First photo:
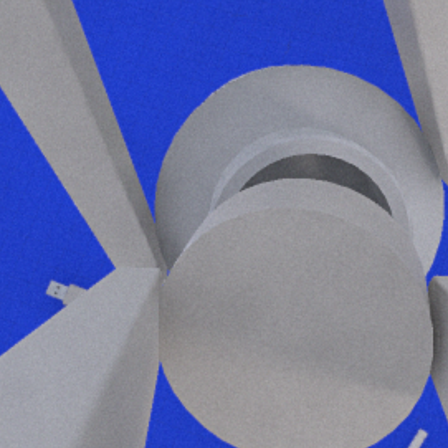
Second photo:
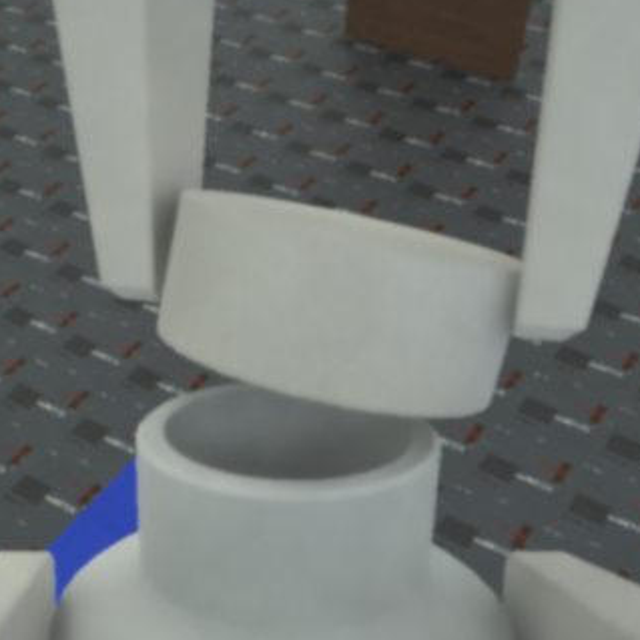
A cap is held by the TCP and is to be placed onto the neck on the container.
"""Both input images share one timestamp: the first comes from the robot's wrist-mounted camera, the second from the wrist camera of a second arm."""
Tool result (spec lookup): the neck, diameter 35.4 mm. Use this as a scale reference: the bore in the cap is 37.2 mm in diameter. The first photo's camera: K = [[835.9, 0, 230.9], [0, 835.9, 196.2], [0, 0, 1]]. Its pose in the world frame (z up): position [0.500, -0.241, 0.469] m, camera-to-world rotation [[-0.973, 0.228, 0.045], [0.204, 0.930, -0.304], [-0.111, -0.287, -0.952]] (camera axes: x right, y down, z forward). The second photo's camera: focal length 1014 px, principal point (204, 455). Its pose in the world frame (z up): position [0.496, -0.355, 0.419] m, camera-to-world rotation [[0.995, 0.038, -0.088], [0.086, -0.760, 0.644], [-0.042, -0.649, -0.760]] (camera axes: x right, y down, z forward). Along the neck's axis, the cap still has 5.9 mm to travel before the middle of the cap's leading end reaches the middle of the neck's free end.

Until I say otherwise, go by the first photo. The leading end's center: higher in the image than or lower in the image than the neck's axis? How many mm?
lower, 9 mm
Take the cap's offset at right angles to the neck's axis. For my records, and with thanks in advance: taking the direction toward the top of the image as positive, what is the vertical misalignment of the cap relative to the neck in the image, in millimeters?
-9 mm
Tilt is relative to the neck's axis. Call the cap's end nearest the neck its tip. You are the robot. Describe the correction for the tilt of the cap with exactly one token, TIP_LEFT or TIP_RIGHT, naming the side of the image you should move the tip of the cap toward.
TIP_LEFT
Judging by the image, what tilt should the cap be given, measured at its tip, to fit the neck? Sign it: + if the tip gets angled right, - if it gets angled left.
-9°
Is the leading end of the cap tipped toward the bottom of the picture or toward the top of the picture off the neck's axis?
up
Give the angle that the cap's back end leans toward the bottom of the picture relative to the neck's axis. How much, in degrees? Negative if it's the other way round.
8
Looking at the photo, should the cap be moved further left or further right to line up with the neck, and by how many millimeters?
Further right, 2 mm
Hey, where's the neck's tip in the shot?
(309, 238)
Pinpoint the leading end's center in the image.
(300, 297)
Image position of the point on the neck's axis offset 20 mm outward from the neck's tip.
(321, 266)
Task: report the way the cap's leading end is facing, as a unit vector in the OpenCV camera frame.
[0.17, -0.28, 0.94]
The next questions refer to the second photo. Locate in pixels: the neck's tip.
(287, 428)
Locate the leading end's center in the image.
(321, 361)
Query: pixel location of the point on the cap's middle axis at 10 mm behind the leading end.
(341, 280)
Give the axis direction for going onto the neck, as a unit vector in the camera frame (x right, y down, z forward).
[0.00, 0.92, 0.40]
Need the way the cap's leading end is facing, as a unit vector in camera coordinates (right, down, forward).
[-0.19, 0.93, 0.32]
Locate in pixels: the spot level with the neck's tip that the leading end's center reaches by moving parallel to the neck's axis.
(319, 406)
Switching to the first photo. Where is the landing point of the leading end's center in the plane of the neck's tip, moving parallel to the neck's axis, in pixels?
(298, 287)
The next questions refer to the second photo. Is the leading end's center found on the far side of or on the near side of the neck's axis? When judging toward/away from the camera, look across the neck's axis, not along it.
far side
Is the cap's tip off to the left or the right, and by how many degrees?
The left, 11°
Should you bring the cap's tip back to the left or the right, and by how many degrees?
The right, 11°
